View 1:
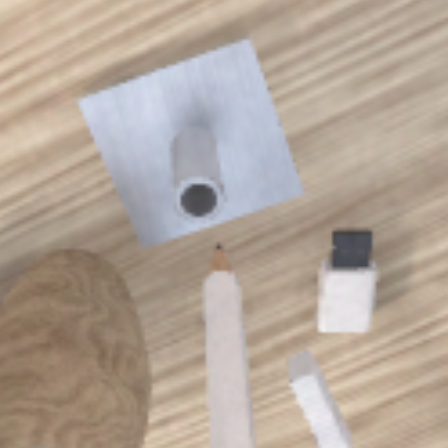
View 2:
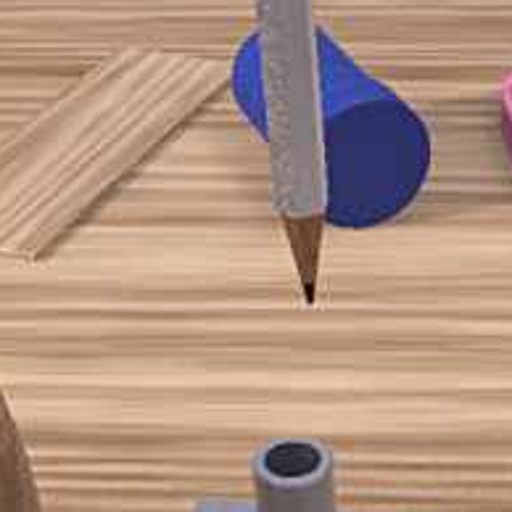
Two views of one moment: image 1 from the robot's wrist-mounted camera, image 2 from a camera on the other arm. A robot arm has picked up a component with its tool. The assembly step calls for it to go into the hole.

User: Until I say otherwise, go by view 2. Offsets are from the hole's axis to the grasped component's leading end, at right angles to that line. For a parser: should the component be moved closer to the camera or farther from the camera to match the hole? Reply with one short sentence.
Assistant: It should be moved closer to the camera.

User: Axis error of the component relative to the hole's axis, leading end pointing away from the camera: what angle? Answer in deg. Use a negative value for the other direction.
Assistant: 0

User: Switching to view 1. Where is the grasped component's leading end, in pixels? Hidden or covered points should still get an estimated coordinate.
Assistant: [218, 244]

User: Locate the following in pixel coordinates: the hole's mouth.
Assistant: [199, 200]

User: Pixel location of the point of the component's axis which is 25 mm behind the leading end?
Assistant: [223, 306]

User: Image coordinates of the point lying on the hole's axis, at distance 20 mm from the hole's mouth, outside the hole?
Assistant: [202, 237]

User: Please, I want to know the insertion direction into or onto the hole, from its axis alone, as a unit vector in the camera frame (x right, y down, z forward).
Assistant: [0.03, -0.45, 0.89]

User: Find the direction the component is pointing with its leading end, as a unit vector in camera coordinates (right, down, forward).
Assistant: [0.05, -0.45, 0.89]

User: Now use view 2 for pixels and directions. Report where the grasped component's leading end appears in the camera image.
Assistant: [310, 303]

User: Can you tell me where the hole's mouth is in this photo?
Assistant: [292, 459]

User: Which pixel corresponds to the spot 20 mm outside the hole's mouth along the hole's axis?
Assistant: [285, 359]

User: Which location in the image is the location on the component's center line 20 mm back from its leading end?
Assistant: [300, 187]

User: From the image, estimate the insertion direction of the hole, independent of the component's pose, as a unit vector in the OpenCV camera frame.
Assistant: [0.00, 0.78, 0.63]

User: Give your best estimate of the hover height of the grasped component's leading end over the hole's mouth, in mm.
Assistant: 29

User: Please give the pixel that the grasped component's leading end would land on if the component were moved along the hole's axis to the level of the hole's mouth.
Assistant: [319, 453]

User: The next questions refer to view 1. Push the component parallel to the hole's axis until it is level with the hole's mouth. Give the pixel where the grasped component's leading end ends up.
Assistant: [211, 187]
